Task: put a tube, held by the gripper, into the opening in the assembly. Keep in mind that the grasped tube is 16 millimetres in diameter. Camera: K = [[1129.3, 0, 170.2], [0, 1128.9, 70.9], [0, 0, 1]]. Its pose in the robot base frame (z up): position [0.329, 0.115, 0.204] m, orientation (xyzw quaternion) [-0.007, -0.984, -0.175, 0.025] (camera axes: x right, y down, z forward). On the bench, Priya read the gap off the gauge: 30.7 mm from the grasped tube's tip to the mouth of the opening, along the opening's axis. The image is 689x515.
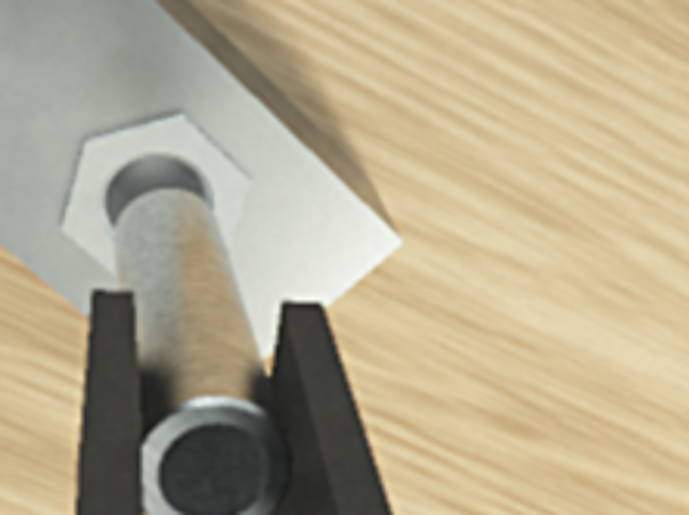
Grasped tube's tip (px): [167, 240]
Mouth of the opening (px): [155, 205]
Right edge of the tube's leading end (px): [221, 234]
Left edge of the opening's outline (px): [104, 210]
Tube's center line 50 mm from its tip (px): [204, 428]
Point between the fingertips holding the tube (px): [196, 377]
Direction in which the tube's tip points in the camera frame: [-0.08, -0.25, 0.97]
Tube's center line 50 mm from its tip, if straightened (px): [191, 470]
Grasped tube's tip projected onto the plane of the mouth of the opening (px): [158, 153]
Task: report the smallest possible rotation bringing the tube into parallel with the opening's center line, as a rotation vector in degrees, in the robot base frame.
[-6, 2, 0]
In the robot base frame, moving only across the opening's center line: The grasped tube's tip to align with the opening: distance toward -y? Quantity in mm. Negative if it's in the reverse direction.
-9.9
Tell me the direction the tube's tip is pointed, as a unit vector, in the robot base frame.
[0.03, 0.10, -0.99]
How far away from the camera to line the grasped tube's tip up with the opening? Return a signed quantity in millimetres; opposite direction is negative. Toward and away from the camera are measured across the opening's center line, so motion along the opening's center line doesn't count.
+9.8
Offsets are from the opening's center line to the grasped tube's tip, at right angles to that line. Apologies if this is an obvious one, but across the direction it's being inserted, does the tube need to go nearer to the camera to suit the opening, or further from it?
further
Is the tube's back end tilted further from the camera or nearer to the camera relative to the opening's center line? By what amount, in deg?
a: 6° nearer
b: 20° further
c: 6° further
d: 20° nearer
a
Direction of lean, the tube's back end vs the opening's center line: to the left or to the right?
Right
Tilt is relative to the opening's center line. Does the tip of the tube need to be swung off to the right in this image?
Yes.
